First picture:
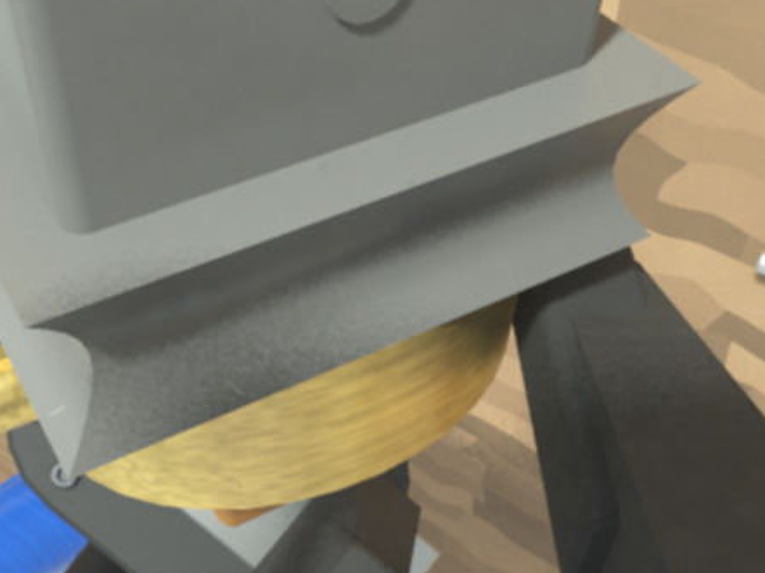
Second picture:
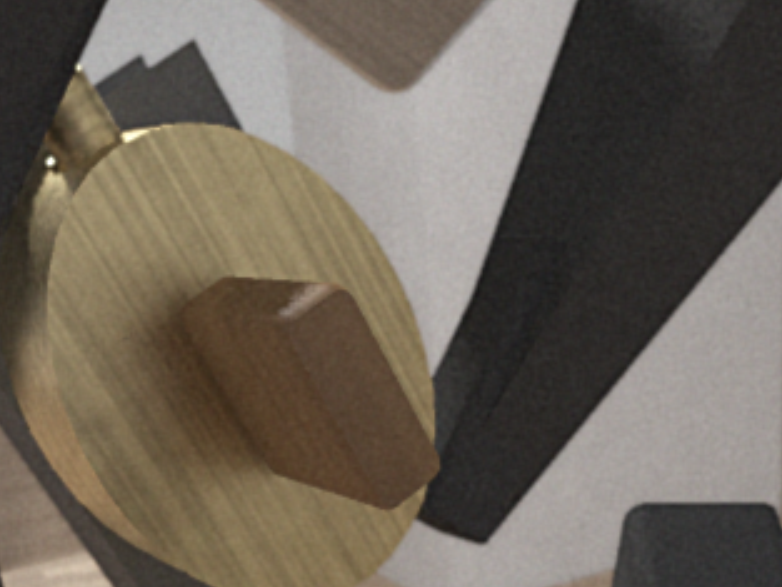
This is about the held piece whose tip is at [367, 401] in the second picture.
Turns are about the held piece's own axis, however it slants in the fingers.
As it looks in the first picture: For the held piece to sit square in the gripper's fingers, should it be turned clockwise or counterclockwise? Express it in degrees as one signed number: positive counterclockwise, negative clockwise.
-29
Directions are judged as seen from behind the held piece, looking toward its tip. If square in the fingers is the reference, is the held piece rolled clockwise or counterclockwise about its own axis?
counterclockwise
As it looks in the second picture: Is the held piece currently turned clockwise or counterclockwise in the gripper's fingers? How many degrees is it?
clockwise, 29 degrees
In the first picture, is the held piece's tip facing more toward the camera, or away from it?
away
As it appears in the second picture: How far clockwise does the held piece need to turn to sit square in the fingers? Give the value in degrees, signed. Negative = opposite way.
-29
